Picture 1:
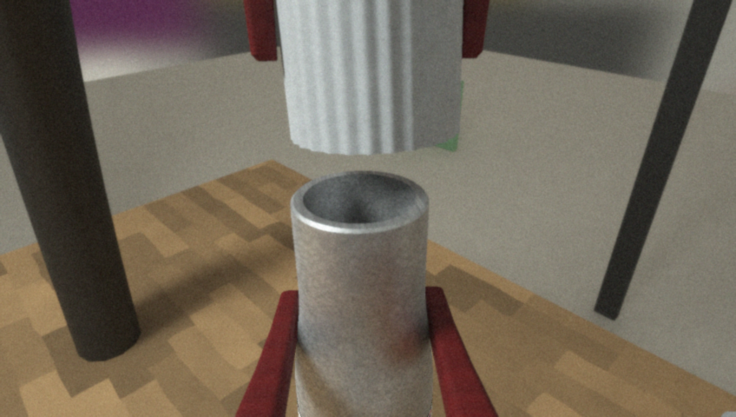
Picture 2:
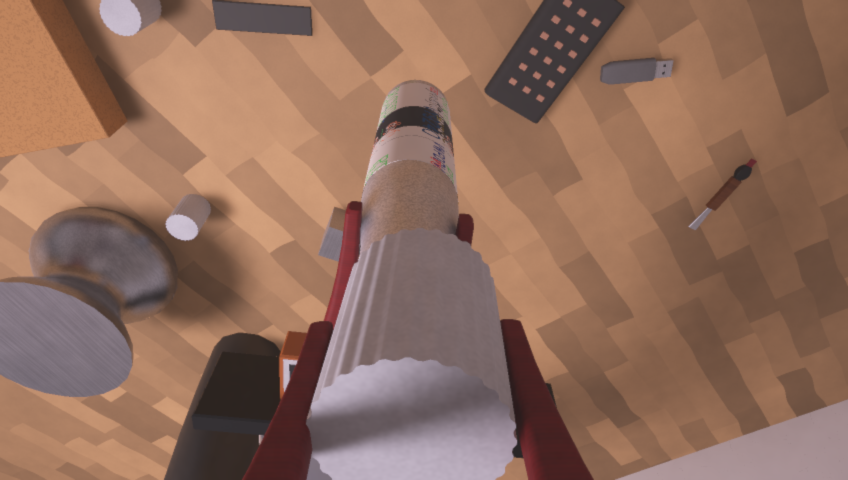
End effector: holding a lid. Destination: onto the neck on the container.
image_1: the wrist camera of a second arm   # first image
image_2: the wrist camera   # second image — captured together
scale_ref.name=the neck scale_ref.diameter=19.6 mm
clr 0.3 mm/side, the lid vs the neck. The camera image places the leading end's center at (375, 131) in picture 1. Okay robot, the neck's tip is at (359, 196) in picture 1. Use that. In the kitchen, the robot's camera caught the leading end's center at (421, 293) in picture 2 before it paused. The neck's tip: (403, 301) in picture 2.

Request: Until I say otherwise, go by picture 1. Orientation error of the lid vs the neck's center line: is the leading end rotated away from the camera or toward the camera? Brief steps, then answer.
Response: Leading end at (375, 131)
10 mm back along its center line: (371, 61)
If it were straight, that would be at (374, 62)
The difference has a component of 1.0 px away from the camera
At about 1.28 px/mm, that's 1.0 / 1.28 = 0.8 mm
Its rear end leans asin(0.8 / 10) = 5° that way, so its leading end points toward the camera
Answer: toward
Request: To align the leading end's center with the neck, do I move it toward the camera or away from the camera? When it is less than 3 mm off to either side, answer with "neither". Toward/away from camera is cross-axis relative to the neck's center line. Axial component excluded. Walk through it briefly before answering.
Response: Picture 1: leading end at (375, 131), neck at (359, 196)
Picture 2: leading end at (421, 293), neck at (403, 301)
Let g be the gap along the axis, d the offset away from picture 1's camera, and s the offset to the right in picture 1
s ≈ 2.4 mm
In picture 1 it looks 9.7 mm out along the axis: 0.9 g + 0.43 d - 0.01 s = 9.7
In picture 2 it looks -1.5 mm out along the axis: 0.63 g - 0.78 d + 0.06 s = -1.5
Solving: g = 7.1 mm, d = 7.8 mm
Answer: toward
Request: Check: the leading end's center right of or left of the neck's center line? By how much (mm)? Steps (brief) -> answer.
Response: Leading end at (375, 131), neck at (359, 196)
Gap along the axis ≈ 7.0 mm
Pushed straight on, it lands at (375, 174)
Its miss has a component of 16.0 px right
Scale that way ≈ 6.7 px/mm
Offset = 16.0 / 6.7 = 2.4 mm
Answer: 2.4 mm right
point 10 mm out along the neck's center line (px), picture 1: (357, 127)
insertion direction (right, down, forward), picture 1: [0.02, 0.89, 0.46]
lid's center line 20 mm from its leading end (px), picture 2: (415, 372)
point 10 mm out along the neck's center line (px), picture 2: (401, 337)
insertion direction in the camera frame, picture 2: [0.01, -0.53, 0.85]
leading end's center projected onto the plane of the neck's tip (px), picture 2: (421, 269)
